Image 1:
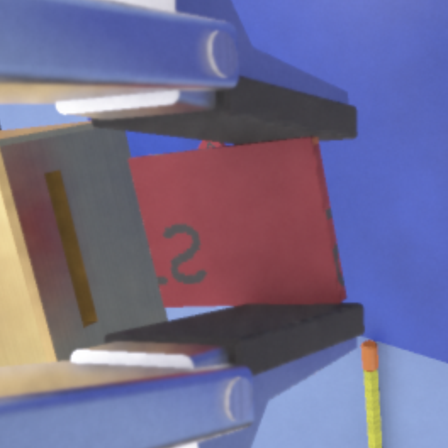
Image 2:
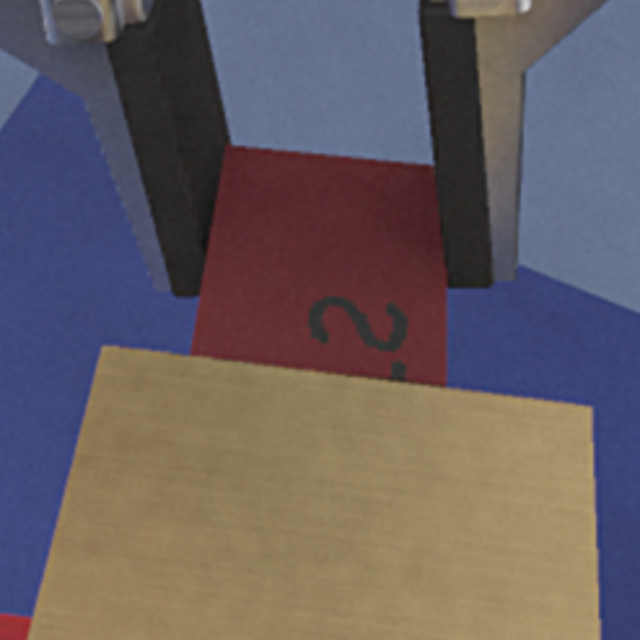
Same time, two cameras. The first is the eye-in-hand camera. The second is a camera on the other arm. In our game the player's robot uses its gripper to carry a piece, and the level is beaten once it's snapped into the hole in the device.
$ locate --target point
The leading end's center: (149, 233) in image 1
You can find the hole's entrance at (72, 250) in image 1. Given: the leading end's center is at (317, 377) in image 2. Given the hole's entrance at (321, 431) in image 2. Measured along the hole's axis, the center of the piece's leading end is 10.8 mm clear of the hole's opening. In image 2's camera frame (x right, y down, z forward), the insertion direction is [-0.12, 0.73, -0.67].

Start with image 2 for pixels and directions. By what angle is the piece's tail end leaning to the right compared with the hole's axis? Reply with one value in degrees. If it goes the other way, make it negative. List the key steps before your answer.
Leading end at (317, 377)
30 mm back along its center line: (335, 173)
If it were straight, that would be at (343, 162)
The difference has a component of 7.3 px to the left
At about 9.35 px/mm, that's 7.3 / 9.35 = 0.8 mm
Its tail end leans asin(0.8 / 30) = 2° that way, so its leading end points to the right
Final answer: -2
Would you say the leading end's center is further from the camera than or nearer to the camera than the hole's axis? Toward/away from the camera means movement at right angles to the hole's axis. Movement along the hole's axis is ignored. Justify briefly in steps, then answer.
Image 2: leading end at (317, 377), hole at (321, 431)
Image 1: leading end at (149, 233), hole at (72, 250)
Let g be the gap along the axis, d the offset away from image 2's camera, and s the offset to the right in image 2
s ≈ -0.9 mm
In image 2 it looks 4.9 mm out along the axis: 0.79 g - 0.62 d = 4.9
In image 1 it looks 11.2 mm out along the axis: 0.66 g + 0.73 d + 0.2 s = 11.2
Solving: g = 10.8 mm, d = 5.8 mm
Final answer: Further
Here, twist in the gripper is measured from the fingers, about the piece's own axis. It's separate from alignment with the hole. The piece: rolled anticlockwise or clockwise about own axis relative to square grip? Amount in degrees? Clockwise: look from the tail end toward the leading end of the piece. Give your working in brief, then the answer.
Across its leading end, its midline runs from (189, 364) to (445, 390)
Square in the fingers, that would run from (191, 383) to (446, 371)
So it's rolled about 13° anticlockwise
Final answer: 13° anticlockwise
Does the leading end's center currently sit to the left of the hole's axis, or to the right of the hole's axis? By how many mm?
0.9 mm left
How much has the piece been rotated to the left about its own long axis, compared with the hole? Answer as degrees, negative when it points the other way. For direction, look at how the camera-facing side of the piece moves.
0
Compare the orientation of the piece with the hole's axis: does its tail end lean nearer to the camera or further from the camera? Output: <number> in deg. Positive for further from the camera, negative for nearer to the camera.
3
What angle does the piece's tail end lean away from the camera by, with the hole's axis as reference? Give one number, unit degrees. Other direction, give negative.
3
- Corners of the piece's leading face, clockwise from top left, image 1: (126, 158), (136, 156), (171, 303), (163, 307)
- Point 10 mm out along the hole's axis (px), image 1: (119, 249)
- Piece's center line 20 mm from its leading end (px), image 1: (258, 225)
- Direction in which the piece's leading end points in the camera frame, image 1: [-0.92, 0.04, 0.38]
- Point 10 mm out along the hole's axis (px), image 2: (331, 343)
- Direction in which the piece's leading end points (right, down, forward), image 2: [-0.09, 0.70, -0.71]
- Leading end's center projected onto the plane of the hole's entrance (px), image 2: (305, 470)
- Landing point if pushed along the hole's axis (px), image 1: (99, 234)
